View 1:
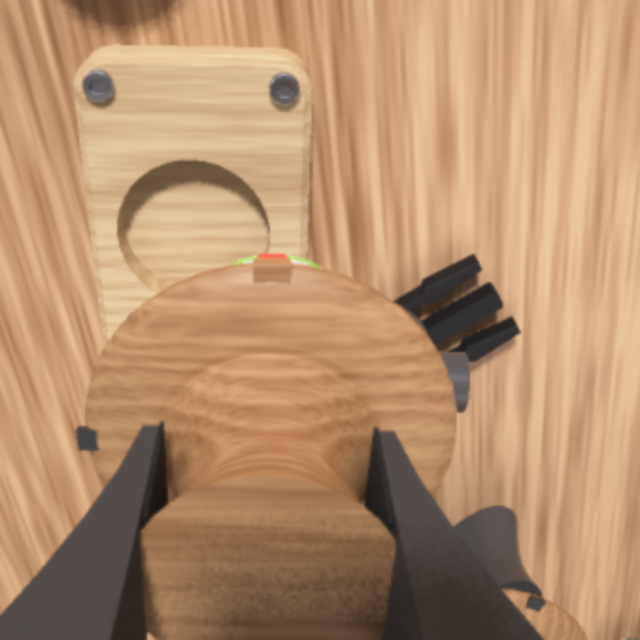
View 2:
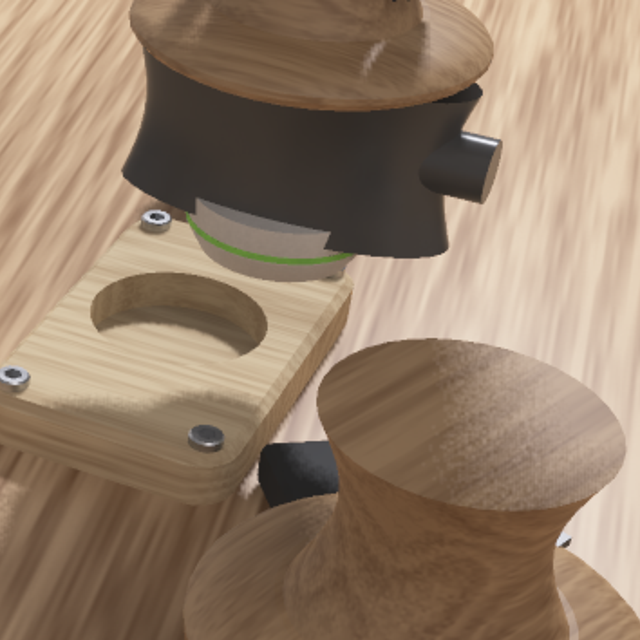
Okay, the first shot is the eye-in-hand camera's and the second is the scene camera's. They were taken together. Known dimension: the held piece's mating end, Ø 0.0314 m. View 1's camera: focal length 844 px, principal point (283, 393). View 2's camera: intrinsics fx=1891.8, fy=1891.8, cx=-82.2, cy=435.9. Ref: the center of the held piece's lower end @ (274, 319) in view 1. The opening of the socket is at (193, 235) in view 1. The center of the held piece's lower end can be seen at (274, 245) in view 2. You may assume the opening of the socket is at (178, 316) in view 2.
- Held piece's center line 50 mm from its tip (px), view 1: (269, 476)
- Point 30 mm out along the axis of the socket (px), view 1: (178, 299)
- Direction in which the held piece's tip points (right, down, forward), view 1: [0.01, -0.53, 0.85]
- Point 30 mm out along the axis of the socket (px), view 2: (196, 172)
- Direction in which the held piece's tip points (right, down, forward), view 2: [-0.04, 0.83, 0.56]
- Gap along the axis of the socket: 0.0239 m
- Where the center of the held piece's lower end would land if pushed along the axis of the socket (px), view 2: (256, 361)
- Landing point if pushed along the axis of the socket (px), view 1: (276, 268)

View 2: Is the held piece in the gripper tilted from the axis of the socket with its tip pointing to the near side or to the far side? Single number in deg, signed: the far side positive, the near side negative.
-1

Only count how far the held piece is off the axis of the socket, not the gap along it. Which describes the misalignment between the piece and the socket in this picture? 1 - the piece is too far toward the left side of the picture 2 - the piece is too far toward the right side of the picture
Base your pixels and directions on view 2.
2

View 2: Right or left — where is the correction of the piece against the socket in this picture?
Left

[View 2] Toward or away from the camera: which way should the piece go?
Away from the camera

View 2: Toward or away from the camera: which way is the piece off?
Toward the camera
